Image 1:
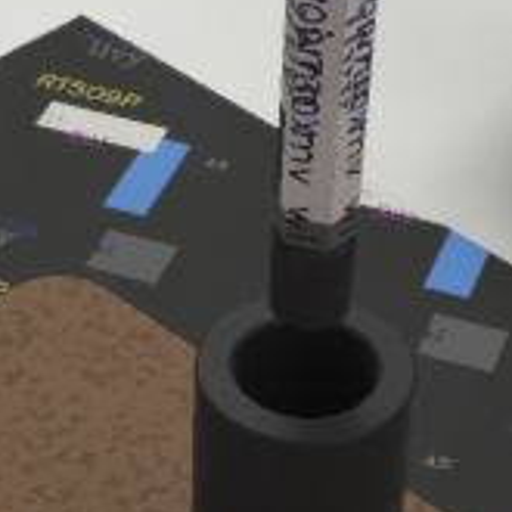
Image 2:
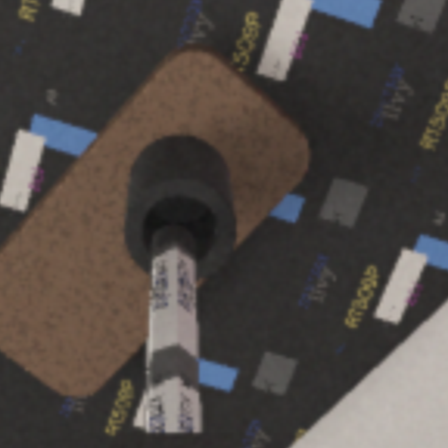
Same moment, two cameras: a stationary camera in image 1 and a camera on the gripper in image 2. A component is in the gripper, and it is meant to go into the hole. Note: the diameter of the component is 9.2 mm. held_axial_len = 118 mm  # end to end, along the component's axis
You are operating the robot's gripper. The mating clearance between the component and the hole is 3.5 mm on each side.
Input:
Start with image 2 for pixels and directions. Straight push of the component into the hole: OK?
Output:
Yes. It's lined up and straight, so push it straight in.
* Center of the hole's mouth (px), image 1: (305, 365)
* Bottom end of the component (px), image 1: (309, 308)
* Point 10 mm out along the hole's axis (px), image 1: (309, 297)
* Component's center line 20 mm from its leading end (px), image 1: (319, 163)
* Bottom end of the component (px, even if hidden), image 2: (172, 243)
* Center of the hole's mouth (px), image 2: (180, 232)
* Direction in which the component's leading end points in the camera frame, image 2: [0.00, -0.45, 0.89]
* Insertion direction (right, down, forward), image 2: [0.00, -0.46, 0.89]
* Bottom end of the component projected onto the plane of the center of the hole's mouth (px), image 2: (172, 232)
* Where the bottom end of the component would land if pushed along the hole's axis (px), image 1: (306, 355)
